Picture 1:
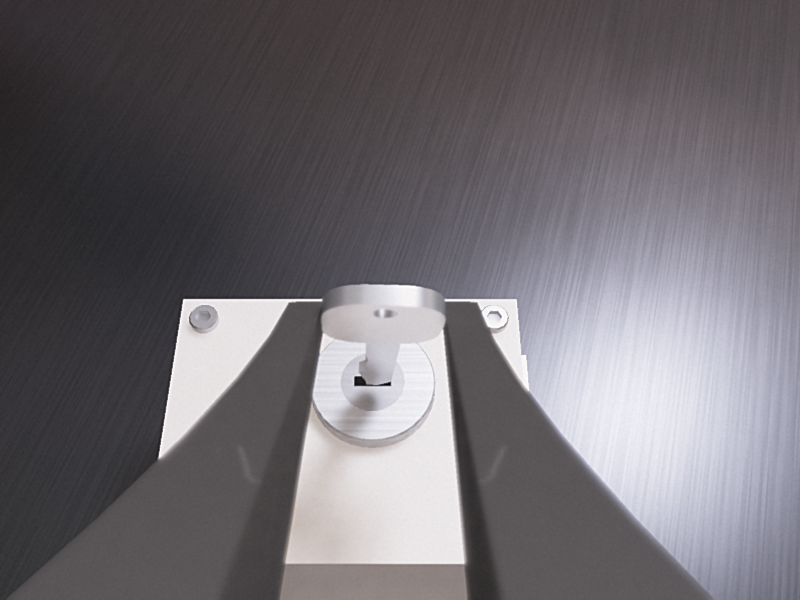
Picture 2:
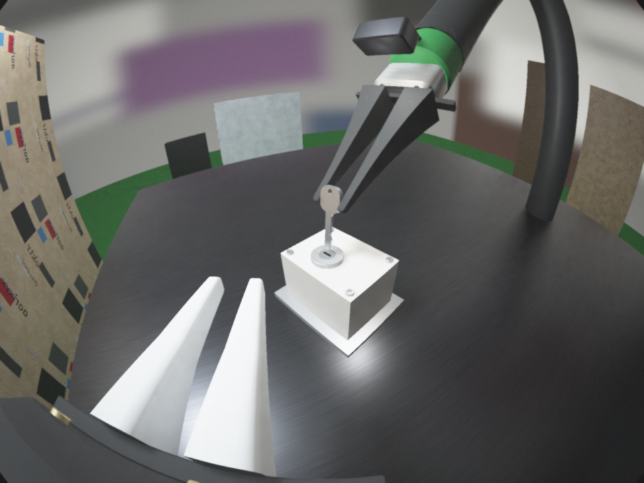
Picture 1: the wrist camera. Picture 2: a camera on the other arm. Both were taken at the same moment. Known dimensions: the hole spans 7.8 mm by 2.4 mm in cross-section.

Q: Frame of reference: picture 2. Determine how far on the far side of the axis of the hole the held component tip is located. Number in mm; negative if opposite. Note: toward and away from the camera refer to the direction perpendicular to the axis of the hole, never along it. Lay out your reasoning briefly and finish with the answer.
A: Picture 2: tip at [328, 249], hole at [327, 254]
Picture 1: tip at [372, 379], hole at [372, 381]
Let g be the gap along the axis, d the offset away from picture 2's camera, and s the offset to the right in picture 2
s ≈ 1.0 mm
In picture 2 it looks 3.6 mm out along the axis: 0.79 g + 0.61 d = 3.6
In picture 1 it looks 0.3 mm out along the axis: 0.42 g - 0.68 d - 0.6 s = 0.3
Solving: g = 3.8 mm, d = 1.0 mm
Answer: +1.0
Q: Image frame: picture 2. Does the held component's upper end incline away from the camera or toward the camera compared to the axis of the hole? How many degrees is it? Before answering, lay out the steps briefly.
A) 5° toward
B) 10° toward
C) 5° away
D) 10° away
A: Tip at [328, 249]
30 mm back along its center line: [330, 212]
If it were straight, that would be at [327, 214]
The difference has a component of 3.4 px away from the camera
At about 0.66 px/mm, that's 3.4 / 0.66 = 5.2 mm
Its upper end leans asin(5.2 / 30) = 10° that way, so its tip points toward the camera
Answer: D
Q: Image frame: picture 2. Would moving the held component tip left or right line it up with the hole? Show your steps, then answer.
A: Tip at [328, 249], hole at [327, 254]
Gap along the axis ≈ 3.8 mm
Pushed straight in, it lands at [328, 253]
Its miss has a component of 1.3 px right
Scale that way ≈ 1.29 px/mm
Offset = 1.3 / 1.29 = 1.0 mm
Answer: Left
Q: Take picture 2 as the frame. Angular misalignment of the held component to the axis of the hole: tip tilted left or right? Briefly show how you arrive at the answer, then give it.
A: Tip at [328, 249]
30 mm back along its center line: [330, 212]
If it were straight, that would be at [327, 214]
The difference has a component of 3.1 px right
At about 1.4 px/mm, that's 3.1 / 1.4 = 2.2 mm
Its upper end leans asin(2.2 / 30) = 4° that way, so its tip points left
Answer: Left
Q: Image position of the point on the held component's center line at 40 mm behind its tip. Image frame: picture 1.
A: [382, 315]
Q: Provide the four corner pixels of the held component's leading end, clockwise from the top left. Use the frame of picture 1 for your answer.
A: [366, 374], [377, 374], [377, 384], [366, 384]
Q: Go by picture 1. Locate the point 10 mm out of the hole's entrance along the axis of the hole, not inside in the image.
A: [371, 360]
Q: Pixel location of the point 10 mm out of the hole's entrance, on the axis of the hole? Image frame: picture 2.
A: [326, 243]
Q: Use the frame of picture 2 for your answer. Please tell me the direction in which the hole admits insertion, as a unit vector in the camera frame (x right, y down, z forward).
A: [0.04, 0.82, 0.56]
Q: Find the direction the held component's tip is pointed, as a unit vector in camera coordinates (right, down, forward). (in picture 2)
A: [-0.04, 0.91, 0.41]
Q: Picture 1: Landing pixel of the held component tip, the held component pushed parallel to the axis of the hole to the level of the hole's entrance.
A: [372, 387]
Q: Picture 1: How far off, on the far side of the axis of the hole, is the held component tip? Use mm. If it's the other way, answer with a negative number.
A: -1.4
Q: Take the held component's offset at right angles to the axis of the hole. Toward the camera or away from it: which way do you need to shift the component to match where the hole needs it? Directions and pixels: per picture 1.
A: Away
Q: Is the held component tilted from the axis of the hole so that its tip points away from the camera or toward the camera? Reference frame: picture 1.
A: Away
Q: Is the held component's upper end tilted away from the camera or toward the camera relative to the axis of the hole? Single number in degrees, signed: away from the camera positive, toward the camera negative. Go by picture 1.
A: -10
